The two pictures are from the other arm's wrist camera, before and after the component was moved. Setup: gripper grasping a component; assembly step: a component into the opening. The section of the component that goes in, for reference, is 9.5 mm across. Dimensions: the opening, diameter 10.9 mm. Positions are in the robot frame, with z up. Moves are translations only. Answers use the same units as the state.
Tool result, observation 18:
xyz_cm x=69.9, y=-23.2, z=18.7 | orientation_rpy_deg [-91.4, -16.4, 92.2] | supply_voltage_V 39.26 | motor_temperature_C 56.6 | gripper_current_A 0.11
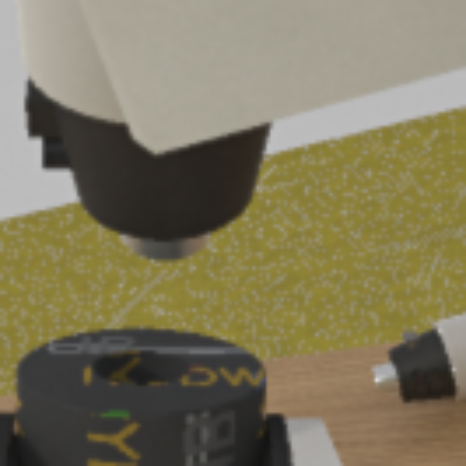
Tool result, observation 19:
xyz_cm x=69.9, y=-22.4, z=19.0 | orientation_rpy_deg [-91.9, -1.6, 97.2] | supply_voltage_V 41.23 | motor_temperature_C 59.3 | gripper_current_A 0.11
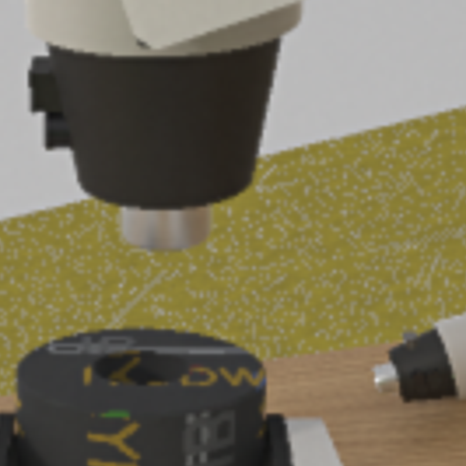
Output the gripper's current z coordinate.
19.0 cm

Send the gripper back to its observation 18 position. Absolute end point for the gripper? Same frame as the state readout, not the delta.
x=69.9, y=-23.2, z=18.7
